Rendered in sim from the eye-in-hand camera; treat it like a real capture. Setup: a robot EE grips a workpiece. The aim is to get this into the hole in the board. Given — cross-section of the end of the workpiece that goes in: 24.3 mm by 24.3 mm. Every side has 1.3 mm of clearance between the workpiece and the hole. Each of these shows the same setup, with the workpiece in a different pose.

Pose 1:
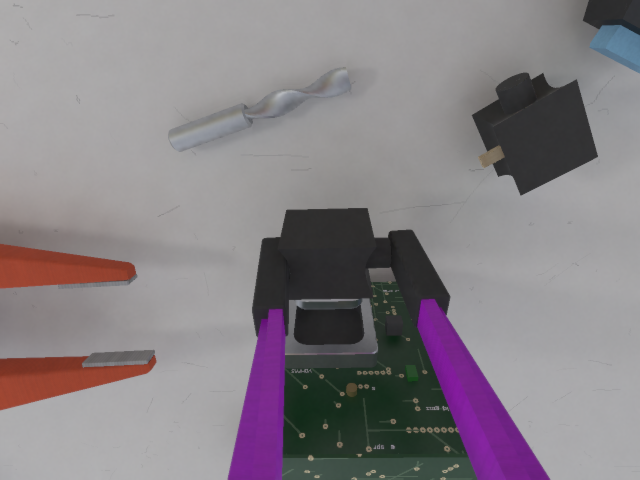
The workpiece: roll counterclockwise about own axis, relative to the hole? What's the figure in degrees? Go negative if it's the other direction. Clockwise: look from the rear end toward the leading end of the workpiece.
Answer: 0
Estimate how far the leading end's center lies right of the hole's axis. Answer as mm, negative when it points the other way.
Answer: 0.3
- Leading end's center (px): [328, 288]
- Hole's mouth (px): [328, 318]
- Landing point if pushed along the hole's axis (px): [329, 318]
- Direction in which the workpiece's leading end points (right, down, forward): [0.03, 0.86, 0.51]
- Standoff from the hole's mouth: 15.3 mm

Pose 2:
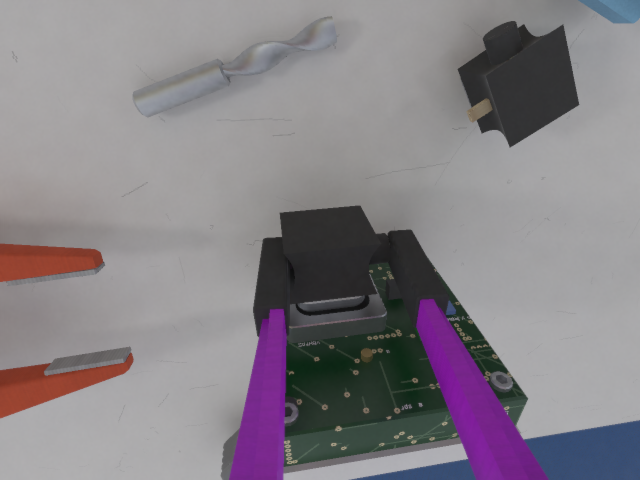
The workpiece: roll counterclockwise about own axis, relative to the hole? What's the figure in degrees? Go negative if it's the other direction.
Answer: 0
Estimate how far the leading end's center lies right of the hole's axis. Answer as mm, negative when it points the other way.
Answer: -0.7
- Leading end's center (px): [327, 288]
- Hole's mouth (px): [329, 288]
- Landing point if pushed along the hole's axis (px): [327, 288]
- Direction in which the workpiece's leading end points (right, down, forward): [0.03, 0.85, 0.52]
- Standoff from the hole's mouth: 0.2 mm

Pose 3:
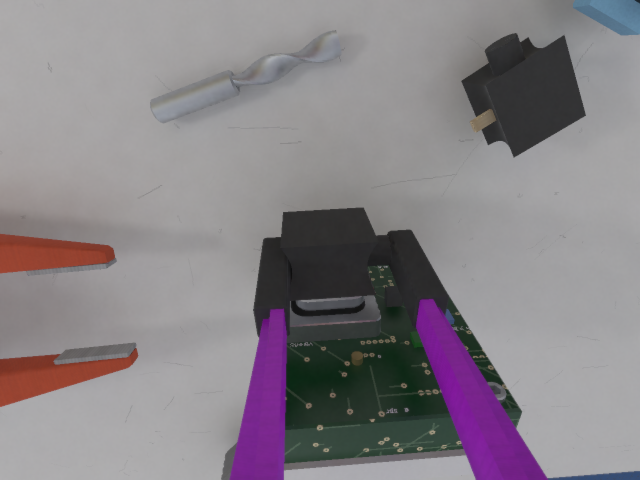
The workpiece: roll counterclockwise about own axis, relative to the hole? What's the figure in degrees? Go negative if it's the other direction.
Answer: 0
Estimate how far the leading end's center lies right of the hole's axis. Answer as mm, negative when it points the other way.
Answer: 0.7
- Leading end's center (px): [328, 289]
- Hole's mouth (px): [326, 291]
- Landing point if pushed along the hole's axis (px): [328, 293]
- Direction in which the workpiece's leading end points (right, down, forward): [0.04, 0.88, 0.46]
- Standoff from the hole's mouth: 1.9 mm

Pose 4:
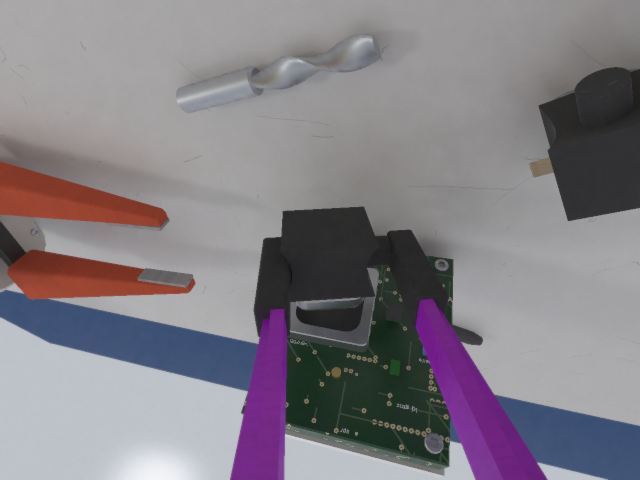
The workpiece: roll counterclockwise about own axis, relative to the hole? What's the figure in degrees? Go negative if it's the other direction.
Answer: 18
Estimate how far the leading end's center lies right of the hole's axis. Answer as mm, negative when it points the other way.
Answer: -1.1
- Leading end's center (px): [327, 288]
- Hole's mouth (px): [331, 297]
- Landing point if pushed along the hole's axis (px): [330, 306]
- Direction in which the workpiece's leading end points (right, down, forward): [0.03, 0.85, 0.52]
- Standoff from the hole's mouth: 15.4 mm
